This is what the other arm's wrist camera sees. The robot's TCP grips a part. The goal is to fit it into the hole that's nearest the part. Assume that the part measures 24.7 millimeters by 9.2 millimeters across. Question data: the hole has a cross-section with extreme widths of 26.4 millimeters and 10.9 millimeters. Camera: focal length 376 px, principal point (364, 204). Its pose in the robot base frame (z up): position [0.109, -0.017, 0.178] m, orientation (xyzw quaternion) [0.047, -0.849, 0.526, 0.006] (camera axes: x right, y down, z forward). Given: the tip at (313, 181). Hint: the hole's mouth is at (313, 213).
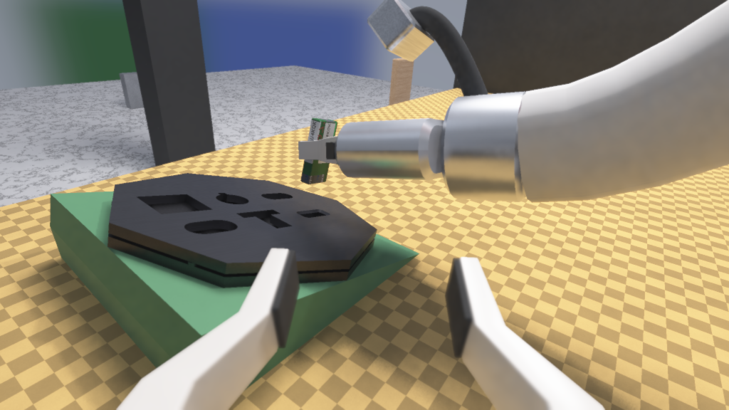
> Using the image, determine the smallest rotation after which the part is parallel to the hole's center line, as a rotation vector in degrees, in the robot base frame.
[2, 0, 0]
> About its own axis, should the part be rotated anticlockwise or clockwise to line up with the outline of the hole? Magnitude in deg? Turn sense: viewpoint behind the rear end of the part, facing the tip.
Clockwise, 7 deg
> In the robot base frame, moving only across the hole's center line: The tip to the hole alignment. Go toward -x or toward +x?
-x
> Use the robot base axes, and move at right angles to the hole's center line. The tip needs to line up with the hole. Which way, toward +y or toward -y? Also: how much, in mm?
Can't tell exactly from this view: probably between 2.0 mm -y and 10.0 mm +y. I'd look again from closer, or from another side.
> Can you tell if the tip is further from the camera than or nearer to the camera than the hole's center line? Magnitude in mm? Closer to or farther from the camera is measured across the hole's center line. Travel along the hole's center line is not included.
Can't tell exactly from this view: probably between 5.0 mm nearer and 7.0 mm further. I'd look again from closer, or from another side.
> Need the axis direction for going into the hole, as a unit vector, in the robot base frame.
[0.15, 0.21, -0.97]
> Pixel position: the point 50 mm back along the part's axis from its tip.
(324, 121)
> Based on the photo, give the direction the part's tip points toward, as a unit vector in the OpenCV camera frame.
[-0.22, 0.93, 0.28]
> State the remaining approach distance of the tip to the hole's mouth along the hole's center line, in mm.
25.2 mm
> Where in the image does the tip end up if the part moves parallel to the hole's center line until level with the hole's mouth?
(307, 210)
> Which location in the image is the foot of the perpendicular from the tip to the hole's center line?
(319, 184)
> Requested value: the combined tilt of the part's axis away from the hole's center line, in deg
2 deg
